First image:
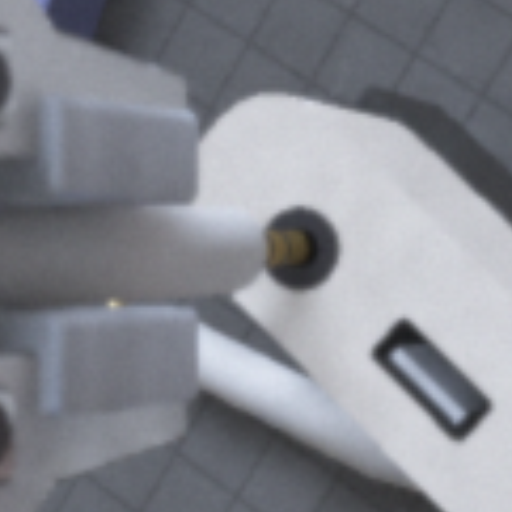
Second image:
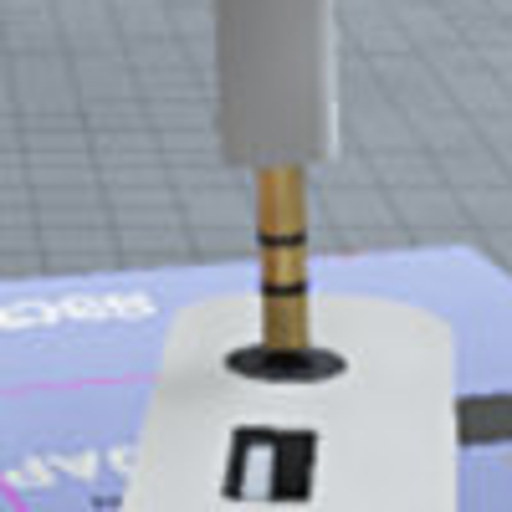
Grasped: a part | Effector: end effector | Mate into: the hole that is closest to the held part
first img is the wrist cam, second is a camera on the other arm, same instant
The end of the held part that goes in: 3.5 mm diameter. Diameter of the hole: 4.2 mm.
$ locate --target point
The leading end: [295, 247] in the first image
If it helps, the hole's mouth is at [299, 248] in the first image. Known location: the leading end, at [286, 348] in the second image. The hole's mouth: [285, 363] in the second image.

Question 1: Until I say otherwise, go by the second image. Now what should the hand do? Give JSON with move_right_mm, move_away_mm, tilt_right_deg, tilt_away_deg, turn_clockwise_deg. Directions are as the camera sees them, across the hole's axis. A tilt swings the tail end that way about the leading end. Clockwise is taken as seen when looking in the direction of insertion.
{"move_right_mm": 0.0, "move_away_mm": -0.2, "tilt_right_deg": 5, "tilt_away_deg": -3, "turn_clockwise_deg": 0}
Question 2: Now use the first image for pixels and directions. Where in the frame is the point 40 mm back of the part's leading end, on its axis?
[70, 256]
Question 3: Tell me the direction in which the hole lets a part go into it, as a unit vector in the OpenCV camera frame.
[0.33, 0.00, 0.94]
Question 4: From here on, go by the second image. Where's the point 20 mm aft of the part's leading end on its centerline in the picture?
[275, 70]
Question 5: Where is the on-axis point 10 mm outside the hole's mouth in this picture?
[291, 227]
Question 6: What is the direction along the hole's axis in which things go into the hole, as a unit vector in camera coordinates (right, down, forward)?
[-0.05, 0.97, 0.25]
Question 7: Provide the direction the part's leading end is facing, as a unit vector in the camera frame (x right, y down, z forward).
[0.03, 0.98, 0.20]
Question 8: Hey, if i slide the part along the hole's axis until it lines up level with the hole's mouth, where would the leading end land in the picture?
[286, 362]
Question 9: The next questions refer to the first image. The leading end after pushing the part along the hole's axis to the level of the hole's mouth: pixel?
[298, 247]
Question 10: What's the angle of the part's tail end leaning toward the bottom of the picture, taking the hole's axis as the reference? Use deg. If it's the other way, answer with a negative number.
1
